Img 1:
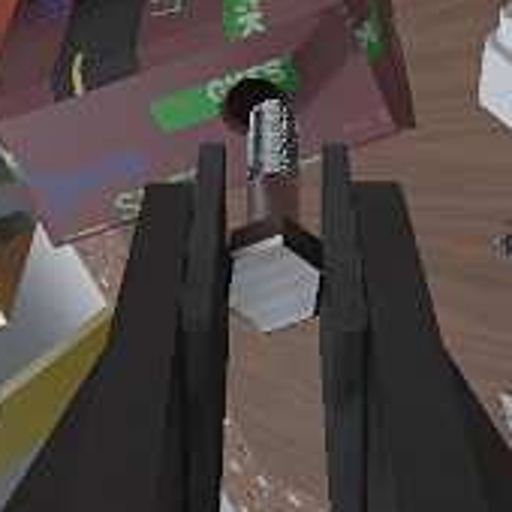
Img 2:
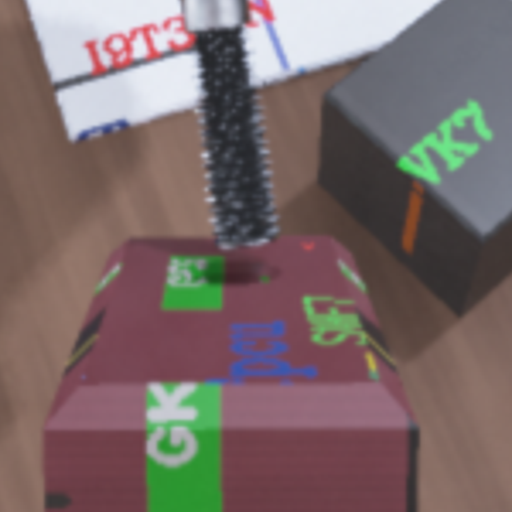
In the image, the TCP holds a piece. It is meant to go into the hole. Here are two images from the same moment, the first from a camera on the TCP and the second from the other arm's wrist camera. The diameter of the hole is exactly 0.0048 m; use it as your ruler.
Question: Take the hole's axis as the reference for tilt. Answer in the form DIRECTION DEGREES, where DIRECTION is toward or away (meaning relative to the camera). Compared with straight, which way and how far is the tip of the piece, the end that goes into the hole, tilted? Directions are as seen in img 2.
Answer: toward 3
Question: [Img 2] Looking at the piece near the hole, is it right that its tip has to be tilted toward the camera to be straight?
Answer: No
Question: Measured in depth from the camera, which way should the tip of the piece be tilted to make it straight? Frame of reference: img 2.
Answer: Away from the camera
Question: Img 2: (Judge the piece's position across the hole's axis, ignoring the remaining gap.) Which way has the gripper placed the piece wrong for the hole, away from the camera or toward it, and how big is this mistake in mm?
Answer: Away from the camera, 1 mm.
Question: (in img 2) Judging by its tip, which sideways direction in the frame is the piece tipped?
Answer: Right
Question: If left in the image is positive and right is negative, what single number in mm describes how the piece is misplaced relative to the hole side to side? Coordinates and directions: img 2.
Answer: -1 mm
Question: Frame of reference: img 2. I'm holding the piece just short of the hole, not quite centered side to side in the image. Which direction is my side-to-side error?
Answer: Rightward.
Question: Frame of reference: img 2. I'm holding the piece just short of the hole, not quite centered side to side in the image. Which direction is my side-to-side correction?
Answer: Leftward.
